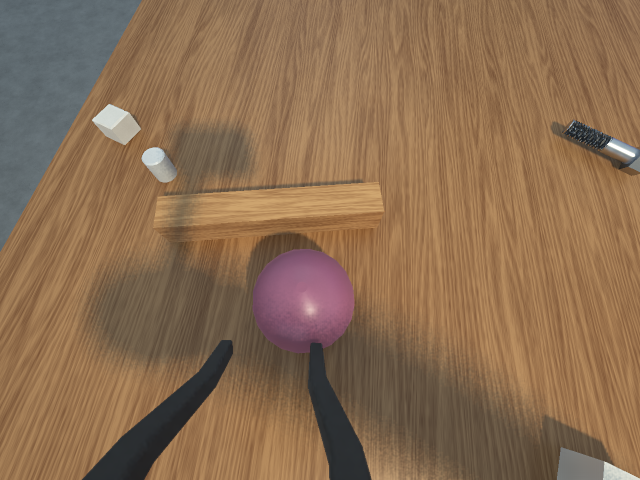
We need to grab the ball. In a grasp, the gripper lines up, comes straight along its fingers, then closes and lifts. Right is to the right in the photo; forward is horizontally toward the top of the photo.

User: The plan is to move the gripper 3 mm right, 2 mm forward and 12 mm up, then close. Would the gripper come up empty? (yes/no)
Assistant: yes
